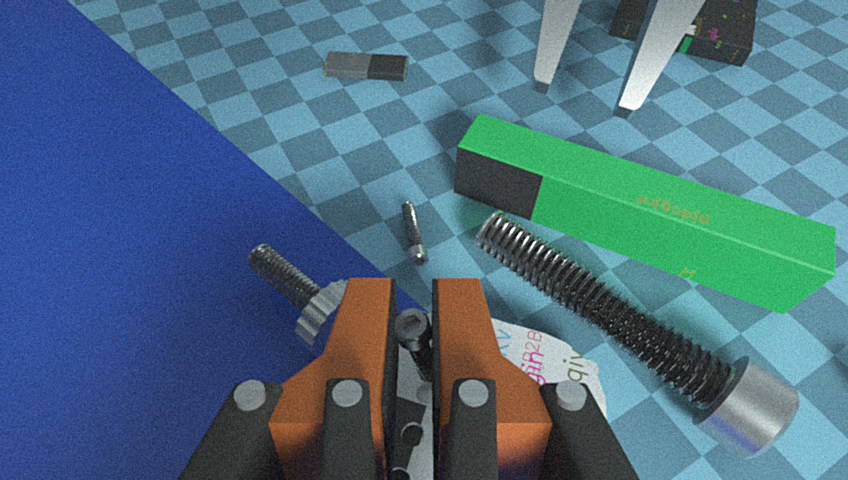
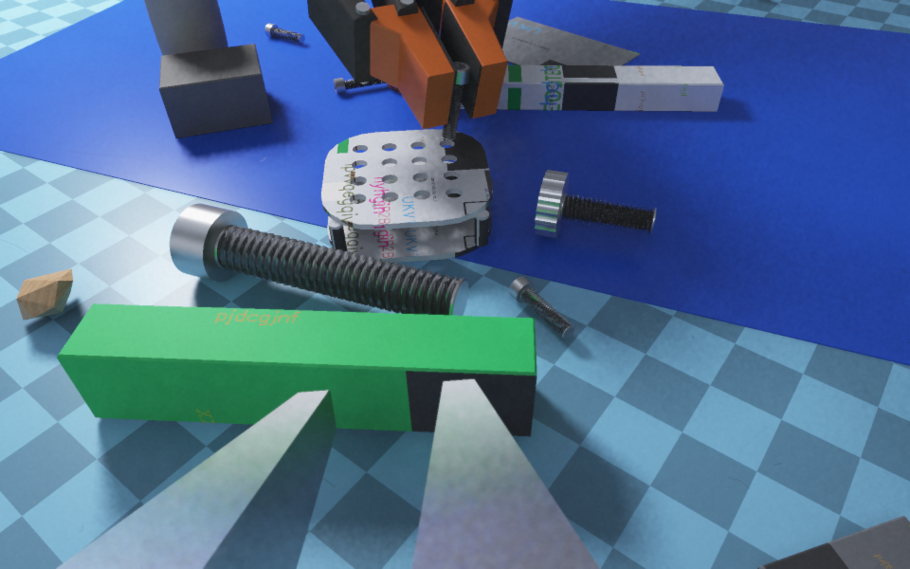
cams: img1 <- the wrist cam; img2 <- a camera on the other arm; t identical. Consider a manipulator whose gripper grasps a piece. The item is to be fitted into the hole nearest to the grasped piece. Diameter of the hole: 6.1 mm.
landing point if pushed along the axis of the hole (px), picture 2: (449, 175)
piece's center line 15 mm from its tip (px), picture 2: (454, 97)
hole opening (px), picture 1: (426, 392)
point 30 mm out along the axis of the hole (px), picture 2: (449, 100)

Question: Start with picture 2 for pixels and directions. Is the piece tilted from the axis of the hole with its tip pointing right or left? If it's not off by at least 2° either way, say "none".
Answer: left

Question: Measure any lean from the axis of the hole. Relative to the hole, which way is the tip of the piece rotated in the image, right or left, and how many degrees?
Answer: Left, 9 degrees
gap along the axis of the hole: 16 mm
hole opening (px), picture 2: (451, 175)
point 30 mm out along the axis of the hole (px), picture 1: (427, 350)

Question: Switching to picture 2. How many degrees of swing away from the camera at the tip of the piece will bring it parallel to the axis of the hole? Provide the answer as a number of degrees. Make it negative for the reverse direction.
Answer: +1
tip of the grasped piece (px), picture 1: (429, 373)

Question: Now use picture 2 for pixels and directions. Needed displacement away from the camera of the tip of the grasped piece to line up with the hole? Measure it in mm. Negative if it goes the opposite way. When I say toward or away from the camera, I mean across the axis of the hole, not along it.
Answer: 0

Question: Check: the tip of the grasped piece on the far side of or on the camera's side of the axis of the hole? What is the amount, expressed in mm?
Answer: 0 mm
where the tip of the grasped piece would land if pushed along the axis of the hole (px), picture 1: (428, 394)
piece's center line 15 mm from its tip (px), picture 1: (419, 347)
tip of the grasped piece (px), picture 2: (448, 136)
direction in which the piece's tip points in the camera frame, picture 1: [0.15, 0.60, 0.78]

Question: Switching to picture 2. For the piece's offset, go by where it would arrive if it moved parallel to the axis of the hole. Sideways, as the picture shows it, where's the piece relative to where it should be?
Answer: Too far left

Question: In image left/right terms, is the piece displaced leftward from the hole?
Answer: Yes
